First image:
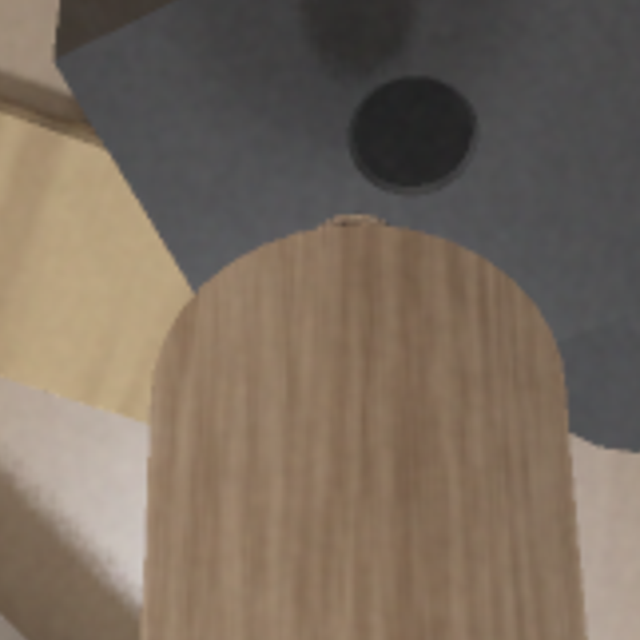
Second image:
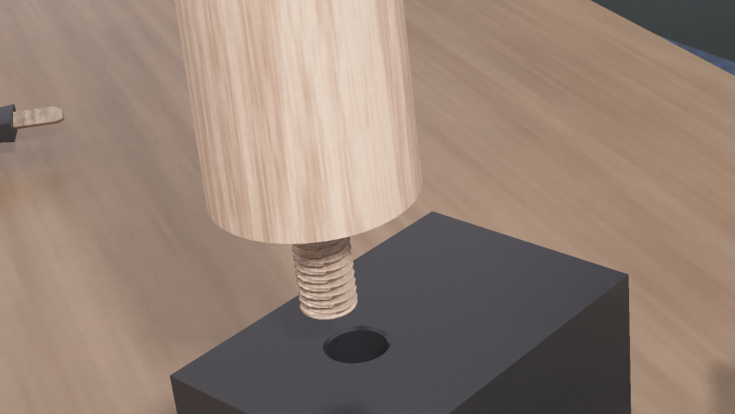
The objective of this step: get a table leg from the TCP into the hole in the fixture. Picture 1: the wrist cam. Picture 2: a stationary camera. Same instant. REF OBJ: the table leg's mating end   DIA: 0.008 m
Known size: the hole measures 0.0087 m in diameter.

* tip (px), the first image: (354,259)
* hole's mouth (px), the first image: (413,136)
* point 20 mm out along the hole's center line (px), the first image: (421,299)
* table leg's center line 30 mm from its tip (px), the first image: (360,531)
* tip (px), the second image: (329,305)
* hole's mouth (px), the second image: (357,344)
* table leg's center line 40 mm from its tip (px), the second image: (292,26)
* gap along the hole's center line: 0.0098 m
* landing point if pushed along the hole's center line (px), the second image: (337,365)
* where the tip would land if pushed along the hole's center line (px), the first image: (352,182)
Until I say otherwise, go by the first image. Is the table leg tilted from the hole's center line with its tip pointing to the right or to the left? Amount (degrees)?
0 degrees
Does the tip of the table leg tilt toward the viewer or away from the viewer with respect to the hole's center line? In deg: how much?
0 degrees
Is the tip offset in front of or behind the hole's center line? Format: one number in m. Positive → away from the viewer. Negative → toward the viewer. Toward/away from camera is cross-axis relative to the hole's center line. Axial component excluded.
0.0034
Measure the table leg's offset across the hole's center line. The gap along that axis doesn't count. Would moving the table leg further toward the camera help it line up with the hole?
Yes
